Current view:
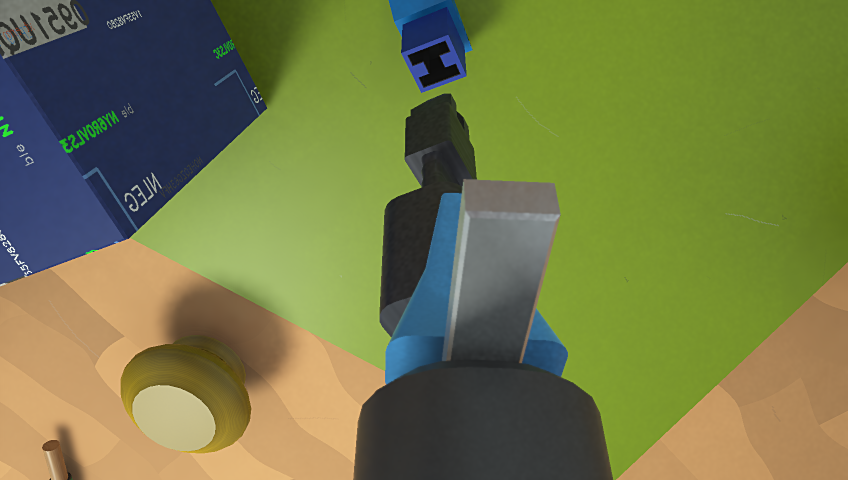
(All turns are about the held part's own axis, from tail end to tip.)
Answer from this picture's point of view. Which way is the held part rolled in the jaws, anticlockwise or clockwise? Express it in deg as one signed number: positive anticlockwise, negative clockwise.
29
